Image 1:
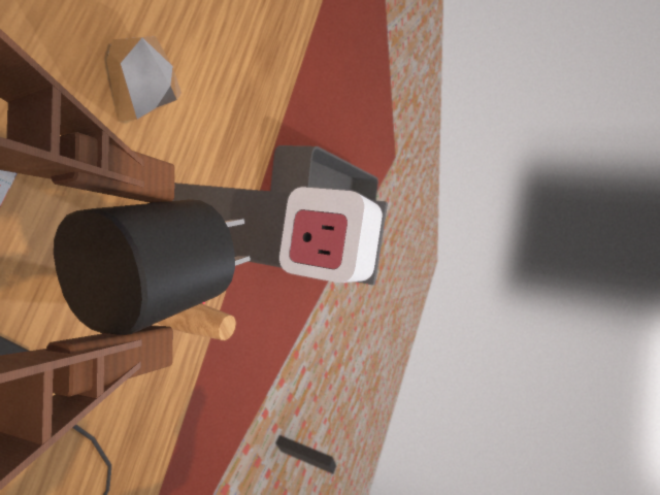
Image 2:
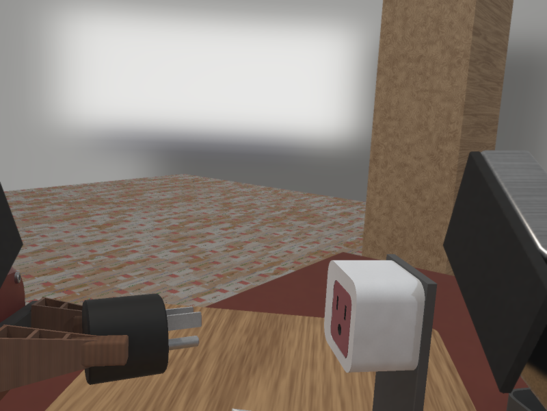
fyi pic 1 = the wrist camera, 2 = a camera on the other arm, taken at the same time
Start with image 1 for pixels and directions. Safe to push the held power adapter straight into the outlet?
Not yet. Tilt the held power adapter's back end 14.0° up in the image, pivoting on its leading end. Turn it 10.2° clockwise, as seen from its back end. Shift the held power adapter 6 mm up in the image and 1 mm toward the camera. Then slide it straight in.
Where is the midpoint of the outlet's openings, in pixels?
(317, 238)
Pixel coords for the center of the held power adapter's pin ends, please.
(228, 240)
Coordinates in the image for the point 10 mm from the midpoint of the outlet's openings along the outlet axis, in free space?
(308, 237)
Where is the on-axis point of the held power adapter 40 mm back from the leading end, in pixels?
(123, 267)
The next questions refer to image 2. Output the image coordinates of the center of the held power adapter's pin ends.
(197, 327)
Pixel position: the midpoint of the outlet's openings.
(340, 317)
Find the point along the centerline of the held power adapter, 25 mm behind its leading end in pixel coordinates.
(140, 334)
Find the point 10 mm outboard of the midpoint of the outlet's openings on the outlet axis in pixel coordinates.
(320, 318)
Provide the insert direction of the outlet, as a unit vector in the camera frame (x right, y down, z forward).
[0.98, 0.02, 0.18]
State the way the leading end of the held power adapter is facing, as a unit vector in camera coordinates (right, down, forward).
[0.91, -0.03, 0.41]
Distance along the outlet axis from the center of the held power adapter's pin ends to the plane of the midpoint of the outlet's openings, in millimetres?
68 mm
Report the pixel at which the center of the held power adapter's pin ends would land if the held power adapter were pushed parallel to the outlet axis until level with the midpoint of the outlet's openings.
(344, 324)
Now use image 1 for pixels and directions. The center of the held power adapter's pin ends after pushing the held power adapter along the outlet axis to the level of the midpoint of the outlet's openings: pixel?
(314, 250)
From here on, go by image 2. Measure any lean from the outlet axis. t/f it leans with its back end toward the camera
true
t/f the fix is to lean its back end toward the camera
false
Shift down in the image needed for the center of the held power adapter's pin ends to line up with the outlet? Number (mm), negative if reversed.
-3
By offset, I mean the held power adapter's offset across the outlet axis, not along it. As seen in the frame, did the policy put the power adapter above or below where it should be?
Below
